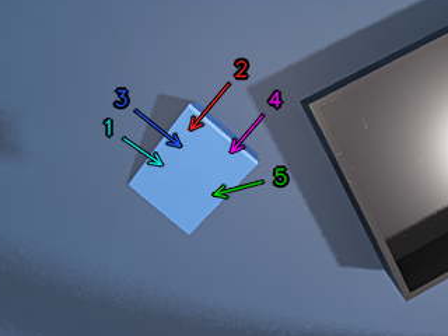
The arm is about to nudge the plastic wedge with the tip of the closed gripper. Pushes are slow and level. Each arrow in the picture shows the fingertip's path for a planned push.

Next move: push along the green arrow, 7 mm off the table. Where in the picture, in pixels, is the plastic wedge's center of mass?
(200, 160)

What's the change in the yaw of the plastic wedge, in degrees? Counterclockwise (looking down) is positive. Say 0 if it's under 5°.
-21
